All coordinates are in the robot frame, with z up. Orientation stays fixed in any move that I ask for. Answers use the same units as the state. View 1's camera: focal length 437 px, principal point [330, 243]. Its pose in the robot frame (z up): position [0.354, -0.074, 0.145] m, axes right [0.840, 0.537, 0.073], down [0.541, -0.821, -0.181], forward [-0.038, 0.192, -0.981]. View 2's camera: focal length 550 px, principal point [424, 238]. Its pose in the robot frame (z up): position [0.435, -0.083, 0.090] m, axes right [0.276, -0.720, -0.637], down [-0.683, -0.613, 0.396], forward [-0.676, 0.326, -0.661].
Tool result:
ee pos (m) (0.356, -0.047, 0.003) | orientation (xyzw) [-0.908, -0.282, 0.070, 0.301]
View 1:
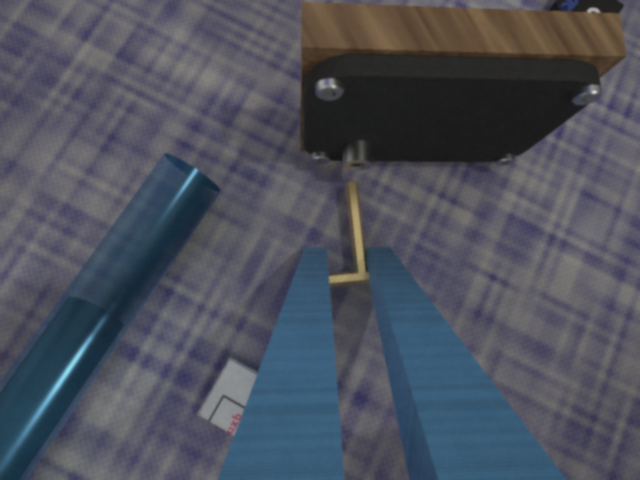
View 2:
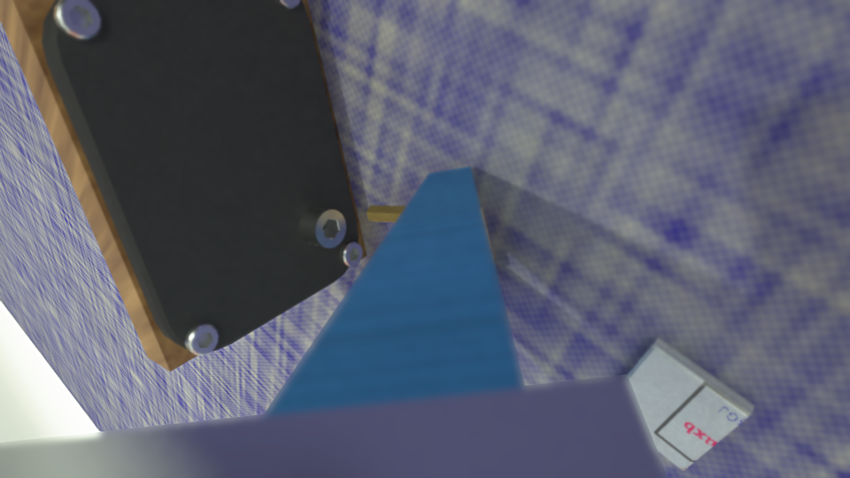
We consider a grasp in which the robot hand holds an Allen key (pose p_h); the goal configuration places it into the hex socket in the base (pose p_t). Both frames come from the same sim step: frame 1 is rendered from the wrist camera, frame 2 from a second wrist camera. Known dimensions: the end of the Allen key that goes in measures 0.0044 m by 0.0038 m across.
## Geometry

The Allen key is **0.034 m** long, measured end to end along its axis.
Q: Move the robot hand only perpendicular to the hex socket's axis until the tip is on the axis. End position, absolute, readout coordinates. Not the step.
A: (0.356, -0.047, 0.015)
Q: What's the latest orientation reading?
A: [-0.908, -0.282, 0.070, 0.301]
